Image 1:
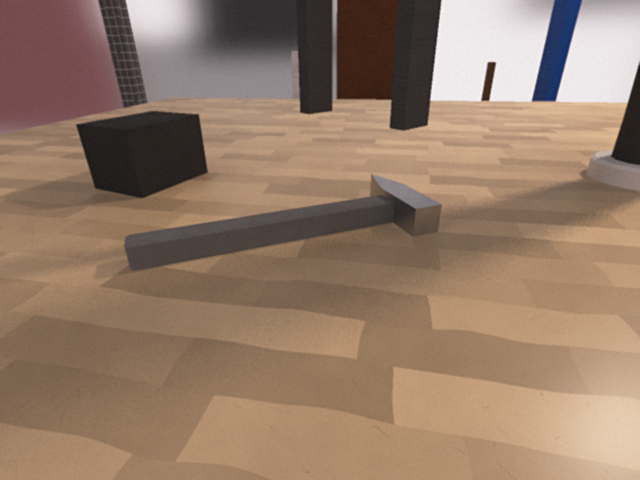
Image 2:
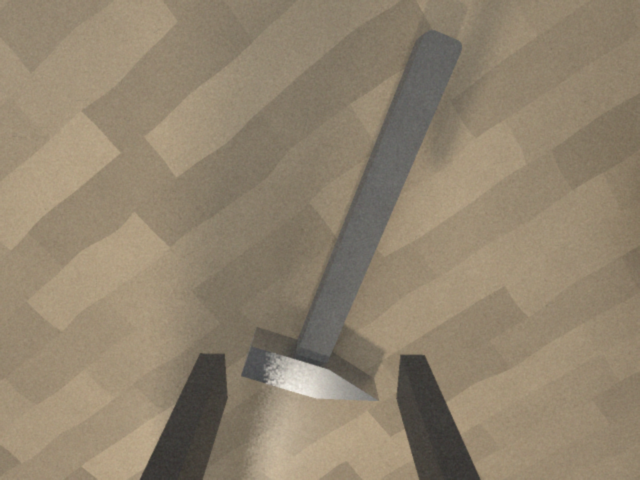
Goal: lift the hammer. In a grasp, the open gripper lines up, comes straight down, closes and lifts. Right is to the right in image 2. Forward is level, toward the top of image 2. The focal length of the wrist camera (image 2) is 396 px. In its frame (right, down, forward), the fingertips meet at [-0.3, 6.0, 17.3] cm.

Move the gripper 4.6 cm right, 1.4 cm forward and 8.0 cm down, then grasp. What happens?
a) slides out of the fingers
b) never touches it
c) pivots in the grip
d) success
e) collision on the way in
e

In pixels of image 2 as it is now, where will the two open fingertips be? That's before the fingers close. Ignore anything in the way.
[327, 273] and [448, 274]

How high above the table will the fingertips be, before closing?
0.4 cm

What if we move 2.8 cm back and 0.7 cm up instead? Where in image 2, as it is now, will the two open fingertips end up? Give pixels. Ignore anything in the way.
[227, 438] and [397, 438]

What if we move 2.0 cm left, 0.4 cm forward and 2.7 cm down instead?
[197, 333] and [348, 334]

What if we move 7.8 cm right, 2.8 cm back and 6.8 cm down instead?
[378, 343] and [497, 344]

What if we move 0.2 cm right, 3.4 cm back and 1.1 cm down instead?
[241, 420] and [394, 420]
